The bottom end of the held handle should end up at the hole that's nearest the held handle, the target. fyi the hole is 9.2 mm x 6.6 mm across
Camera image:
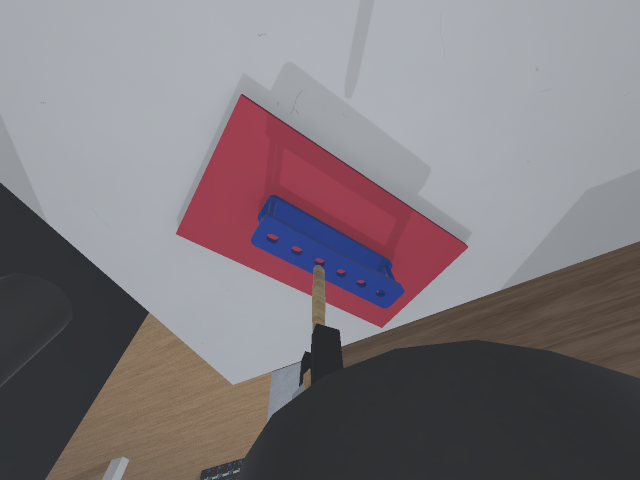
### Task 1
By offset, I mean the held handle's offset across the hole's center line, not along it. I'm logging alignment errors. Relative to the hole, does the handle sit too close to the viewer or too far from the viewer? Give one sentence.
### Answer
It sits too close to the viewer.

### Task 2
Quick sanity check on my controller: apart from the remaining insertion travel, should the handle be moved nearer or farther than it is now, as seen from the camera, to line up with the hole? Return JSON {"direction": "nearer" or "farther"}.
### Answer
{"direction": "farther"}

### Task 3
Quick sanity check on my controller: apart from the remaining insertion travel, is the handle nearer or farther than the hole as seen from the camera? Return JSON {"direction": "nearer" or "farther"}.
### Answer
{"direction": "nearer"}

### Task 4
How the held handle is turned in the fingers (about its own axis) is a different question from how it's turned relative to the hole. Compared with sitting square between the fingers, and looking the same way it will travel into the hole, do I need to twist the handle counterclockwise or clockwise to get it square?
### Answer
counterclockwise

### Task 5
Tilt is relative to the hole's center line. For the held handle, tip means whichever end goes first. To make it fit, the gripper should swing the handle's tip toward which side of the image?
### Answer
Left

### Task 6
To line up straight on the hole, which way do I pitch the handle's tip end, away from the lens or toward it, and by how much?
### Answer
Toward the lens, 12°

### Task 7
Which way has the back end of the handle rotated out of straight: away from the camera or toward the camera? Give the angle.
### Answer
Toward the camera, 12°

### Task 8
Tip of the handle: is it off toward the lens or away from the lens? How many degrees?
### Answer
Away from the lens, 12°
